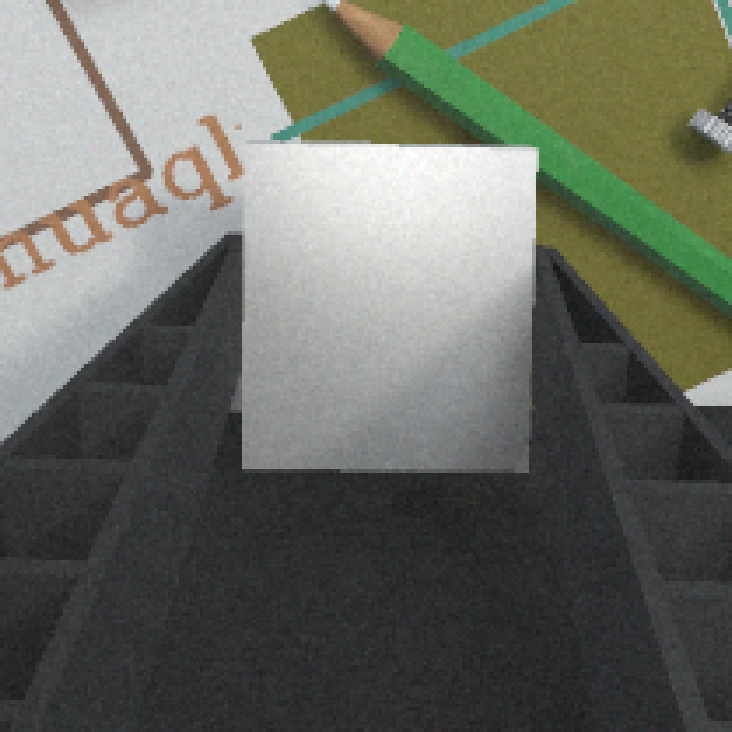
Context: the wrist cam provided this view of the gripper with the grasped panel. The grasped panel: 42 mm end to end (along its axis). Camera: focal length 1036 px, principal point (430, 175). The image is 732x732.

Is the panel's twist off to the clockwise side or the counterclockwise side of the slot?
clockwise
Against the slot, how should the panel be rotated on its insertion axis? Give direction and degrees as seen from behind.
Anticlockwise 5.3°
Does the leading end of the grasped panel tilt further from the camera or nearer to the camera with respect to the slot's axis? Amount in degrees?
8.0° nearer
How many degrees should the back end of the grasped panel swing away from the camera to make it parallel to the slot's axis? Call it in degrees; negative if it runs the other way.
-8.0
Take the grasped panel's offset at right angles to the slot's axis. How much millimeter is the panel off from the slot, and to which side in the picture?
19.4 mm to the left
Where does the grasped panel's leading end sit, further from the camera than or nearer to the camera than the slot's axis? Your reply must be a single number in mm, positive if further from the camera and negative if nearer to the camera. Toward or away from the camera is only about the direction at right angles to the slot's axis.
-5.8
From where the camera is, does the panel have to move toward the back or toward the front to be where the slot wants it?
back
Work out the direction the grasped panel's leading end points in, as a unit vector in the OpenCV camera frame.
[-0.02, 1.00, 0.06]
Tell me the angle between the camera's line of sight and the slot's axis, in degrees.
61.5
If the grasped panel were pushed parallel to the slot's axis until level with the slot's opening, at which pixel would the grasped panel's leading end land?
(384, 512)
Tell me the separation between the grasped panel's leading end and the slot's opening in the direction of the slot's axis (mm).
7.1
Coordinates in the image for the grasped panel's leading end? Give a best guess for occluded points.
(385, 463)
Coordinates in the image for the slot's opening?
(528, 499)
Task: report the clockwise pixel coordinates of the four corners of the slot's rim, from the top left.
(390, 489), (650, 484), (667, 509), (395, 516)
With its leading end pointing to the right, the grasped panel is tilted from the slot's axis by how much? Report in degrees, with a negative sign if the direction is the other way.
1.6
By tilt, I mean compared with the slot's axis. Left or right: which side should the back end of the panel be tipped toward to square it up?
Right
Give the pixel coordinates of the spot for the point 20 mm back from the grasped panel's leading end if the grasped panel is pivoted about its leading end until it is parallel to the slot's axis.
(391, 319)
